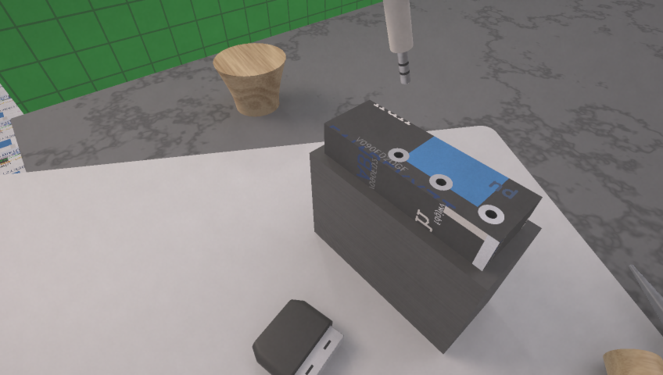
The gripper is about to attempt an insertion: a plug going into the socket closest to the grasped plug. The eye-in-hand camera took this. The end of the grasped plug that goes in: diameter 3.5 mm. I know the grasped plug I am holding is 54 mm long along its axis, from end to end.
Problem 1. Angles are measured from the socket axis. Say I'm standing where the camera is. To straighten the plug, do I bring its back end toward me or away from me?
Away
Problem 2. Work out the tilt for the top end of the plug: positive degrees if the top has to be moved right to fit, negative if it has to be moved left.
+13.7°
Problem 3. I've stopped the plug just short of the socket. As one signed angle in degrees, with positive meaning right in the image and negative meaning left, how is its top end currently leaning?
-13.7°
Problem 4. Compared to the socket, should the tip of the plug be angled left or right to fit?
Left.
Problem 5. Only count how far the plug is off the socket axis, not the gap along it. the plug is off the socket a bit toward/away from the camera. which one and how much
toward, 1.3 mm
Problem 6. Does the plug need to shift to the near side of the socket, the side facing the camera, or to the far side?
far
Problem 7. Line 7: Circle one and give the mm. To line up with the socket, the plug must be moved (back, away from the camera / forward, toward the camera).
Back, away from the camera, 1.3 mm
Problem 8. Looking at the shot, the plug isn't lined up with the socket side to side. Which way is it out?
Left
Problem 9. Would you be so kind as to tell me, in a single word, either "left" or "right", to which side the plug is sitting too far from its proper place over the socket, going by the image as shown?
left
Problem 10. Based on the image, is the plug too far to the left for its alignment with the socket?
Yes
